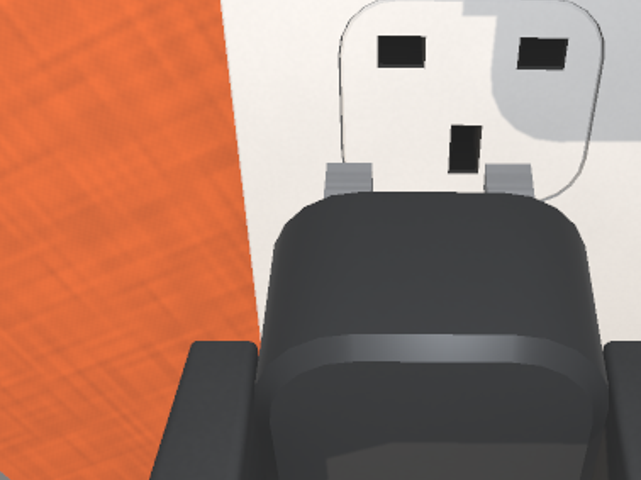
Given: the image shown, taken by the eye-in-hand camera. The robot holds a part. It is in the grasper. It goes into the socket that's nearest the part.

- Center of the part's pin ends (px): (427, 226)
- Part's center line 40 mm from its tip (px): (429, 436)
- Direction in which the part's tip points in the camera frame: [0.01, -0.78, 0.62]
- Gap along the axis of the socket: 27 mm
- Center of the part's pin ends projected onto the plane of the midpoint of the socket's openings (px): (423, 130)
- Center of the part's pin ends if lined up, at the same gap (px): (477, 204)
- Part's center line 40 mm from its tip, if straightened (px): (435, 425)

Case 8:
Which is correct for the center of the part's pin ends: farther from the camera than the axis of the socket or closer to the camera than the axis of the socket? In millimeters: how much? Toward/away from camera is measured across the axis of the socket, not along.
Farther, 3 mm

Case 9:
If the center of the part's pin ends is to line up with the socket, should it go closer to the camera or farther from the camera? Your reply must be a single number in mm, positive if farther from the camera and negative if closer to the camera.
-3

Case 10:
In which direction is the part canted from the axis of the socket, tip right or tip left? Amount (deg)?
Right, 1°

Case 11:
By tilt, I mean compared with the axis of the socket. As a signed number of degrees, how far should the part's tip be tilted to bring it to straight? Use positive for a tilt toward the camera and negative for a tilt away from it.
-3°

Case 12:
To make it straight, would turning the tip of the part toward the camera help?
No
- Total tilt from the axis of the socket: 3°
